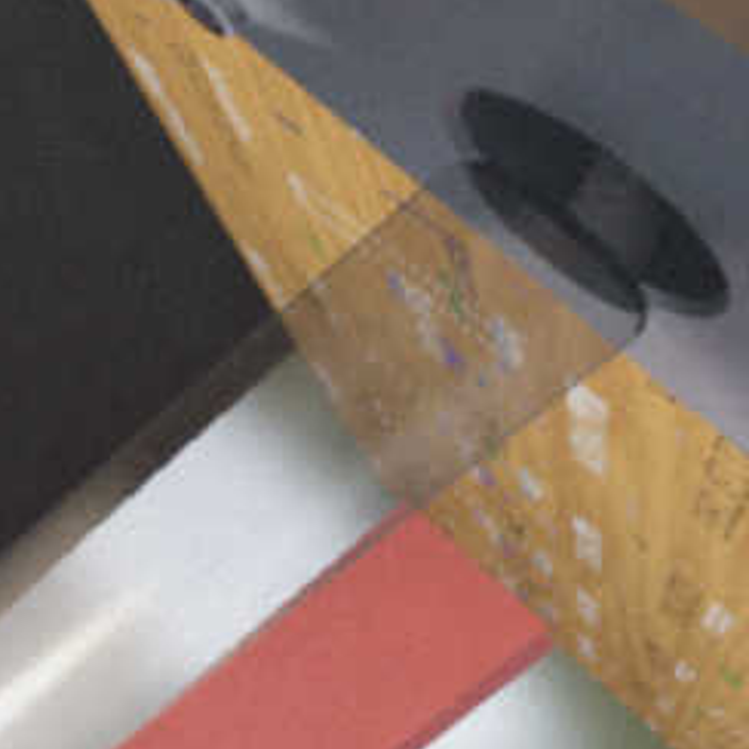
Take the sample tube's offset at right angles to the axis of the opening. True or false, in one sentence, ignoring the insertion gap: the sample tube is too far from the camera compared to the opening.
False, it is not too far from the camera.
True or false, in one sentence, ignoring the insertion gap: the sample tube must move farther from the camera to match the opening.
True, it must move farther from the camera.
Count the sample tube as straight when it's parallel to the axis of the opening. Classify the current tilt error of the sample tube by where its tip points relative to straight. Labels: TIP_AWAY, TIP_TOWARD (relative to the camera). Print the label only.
TIP_TOWARD
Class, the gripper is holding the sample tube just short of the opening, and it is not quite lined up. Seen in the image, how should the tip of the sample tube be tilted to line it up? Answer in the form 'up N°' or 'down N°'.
up 2°
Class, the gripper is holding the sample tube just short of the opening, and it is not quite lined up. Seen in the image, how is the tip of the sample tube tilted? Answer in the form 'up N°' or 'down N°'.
down 2°
